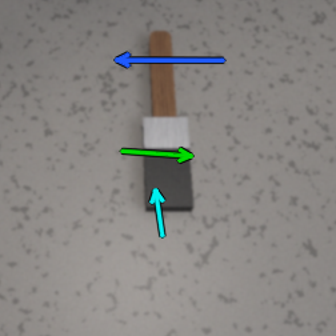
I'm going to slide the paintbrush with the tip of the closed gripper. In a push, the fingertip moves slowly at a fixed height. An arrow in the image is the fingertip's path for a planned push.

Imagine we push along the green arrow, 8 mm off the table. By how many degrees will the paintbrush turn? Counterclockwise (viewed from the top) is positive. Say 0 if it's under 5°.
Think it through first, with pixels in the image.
The push goes from (122, 151) to (190, 156).
In the image, it goes mostly right.
The center of mass is at (164, 124).
The push's line passes below the center of mass.
Pushing right, below the center of mass, turns it counterclockwise.
Answer: 29
